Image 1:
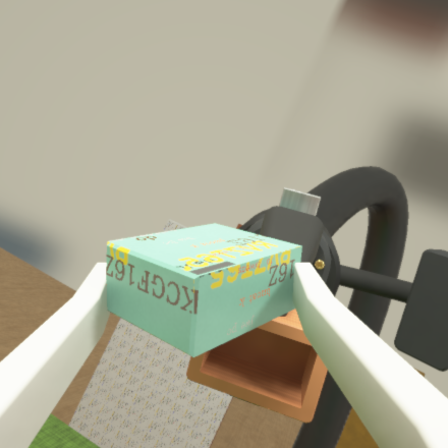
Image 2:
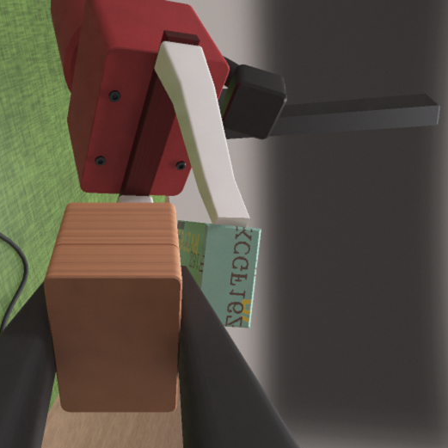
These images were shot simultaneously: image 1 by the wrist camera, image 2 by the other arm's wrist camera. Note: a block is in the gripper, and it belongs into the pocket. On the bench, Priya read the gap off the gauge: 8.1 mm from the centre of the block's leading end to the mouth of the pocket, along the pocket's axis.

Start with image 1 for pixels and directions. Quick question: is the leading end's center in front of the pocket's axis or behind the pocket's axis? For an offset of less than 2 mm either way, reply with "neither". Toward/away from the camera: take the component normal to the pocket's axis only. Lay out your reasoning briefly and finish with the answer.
Image 1: leading end at (253, 262), pocket at (257, 360)
Image 2: leading end at (228, 276), pocket at (122, 268)
Let g be the gap along the axis, d the offset away from image 1's camera, and s the offset to the right in image 1
s ≈ -11.2 mm
In image 1 it looks -26.5 mm out along the axis: 0.4 g + 0.91 d + 0.08 s = -26.5
In image 2 it looks -0.2 mm out along the axis: 0.58 g - 0.13 d + 0.81 s = -0.2
Solving: g = 8.2 mm, d = -31.7 mm
Answer: in front
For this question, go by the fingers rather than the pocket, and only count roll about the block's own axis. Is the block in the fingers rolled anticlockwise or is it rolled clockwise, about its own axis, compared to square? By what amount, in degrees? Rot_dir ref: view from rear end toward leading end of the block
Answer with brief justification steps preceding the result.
Across its leading end, its midline runs from (251, 289) to (256, 236)
Square in the fingers, that would run from (253, 289) to (254, 235)
So it's rolled about 6° clockwise
Answer: 6° clockwise
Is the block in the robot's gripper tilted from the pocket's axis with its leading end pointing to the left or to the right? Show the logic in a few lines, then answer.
Leading end at (253, 262)
30 mm back along its center line: (183, 283)
If it were straight, that would be at (239, 287)
The difference has a component of 55.7 px to the left
At about 4.08 px/mm, that's 55.7 / 4.08 = 13.7 mm
Its rear end leans asin(13.7 / 30) = 27° that way, so its leading end points to the right
Answer: right
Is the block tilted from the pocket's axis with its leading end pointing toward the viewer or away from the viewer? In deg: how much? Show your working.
Leading end at (253, 262)
30 mm back along its center line: (183, 283)
If it were straight, that would be at (239, 287)
The difference has a component of 21.6 px away from the viewer
At about 3.96 px/mm, that's 21.6 / 3.96 = 5.5 mm
Its rear end leans asin(5.5 / 30) = 11° that way, so its leading end points toward the viewer
Answer: 11° toward
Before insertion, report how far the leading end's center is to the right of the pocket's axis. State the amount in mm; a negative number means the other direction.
-11.2
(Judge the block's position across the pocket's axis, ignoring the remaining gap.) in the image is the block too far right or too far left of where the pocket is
too far left
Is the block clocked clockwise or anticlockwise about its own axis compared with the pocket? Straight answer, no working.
anticlockwise
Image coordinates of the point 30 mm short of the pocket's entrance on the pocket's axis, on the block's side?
(245, 407)
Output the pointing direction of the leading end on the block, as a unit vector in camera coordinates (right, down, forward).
[0.67, -0.08, 0.74]
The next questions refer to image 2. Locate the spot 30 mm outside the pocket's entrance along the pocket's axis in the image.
(126, 217)
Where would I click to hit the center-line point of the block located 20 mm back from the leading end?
(211, 269)
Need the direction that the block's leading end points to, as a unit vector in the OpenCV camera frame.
[0.15, 0.08, -0.99]
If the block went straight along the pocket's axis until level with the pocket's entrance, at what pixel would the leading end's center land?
(232, 292)
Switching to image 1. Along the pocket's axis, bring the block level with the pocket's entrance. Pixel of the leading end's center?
(256, 257)
